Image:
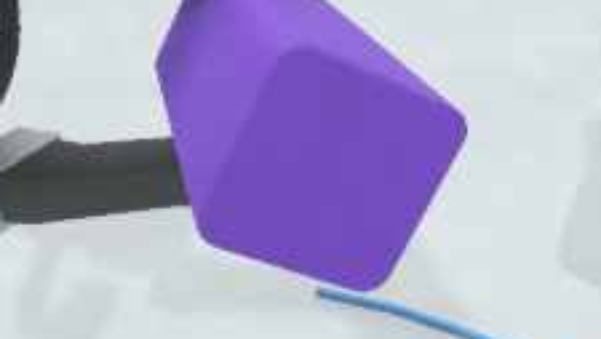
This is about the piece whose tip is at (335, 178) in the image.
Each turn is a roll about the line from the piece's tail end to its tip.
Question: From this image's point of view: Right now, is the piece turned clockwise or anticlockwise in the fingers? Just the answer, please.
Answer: Clockwise
